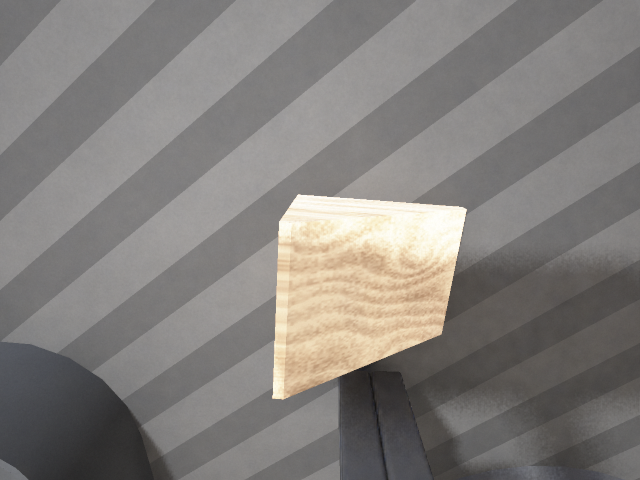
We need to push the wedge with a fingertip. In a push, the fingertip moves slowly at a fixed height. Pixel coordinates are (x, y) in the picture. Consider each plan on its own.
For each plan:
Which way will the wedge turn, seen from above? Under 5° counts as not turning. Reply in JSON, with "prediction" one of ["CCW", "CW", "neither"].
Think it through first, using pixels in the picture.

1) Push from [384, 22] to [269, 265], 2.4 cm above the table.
Center of mass: [353, 279]
Looking along the push, its line passes 1.9 cm right of the center of mass.
Pushing on the right turns it counterclockwise.
Answer: {"prediction": "CCW"}

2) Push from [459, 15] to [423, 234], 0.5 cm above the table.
Center of mass: [353, 279]
Looking along the push, its line passes 1.6 cm left of the center of mass.
Pushing on the left turns it clockwise.
Answer: {"prediction": "CW"}
